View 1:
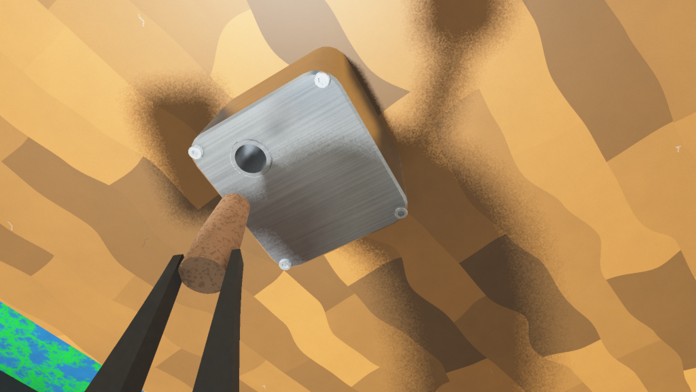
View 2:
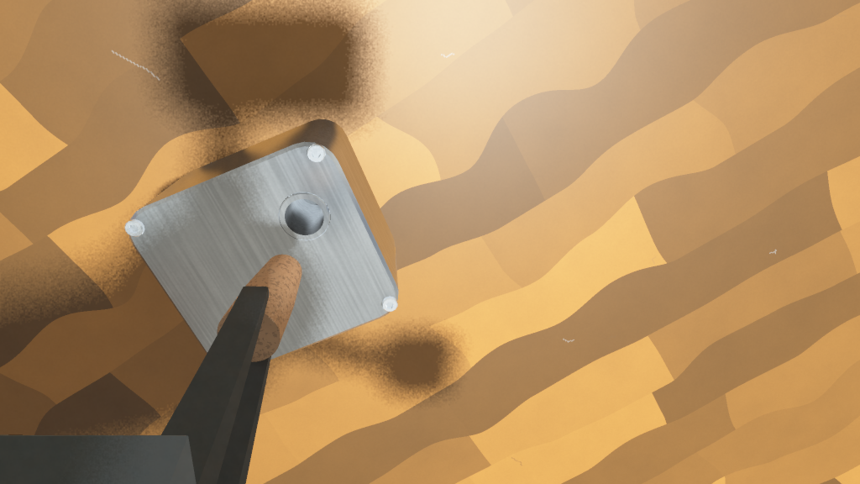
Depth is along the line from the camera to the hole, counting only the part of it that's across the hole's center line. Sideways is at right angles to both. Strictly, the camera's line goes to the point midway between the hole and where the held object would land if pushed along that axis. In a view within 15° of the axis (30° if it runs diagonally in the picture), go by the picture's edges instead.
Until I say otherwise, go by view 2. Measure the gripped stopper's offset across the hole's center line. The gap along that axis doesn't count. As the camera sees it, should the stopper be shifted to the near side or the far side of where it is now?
the near side
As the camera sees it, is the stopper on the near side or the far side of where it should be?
the far side
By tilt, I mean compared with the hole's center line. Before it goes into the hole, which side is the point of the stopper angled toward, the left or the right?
It's angled toward the right.
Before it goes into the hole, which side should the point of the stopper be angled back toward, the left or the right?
It should be angled back toward the left.
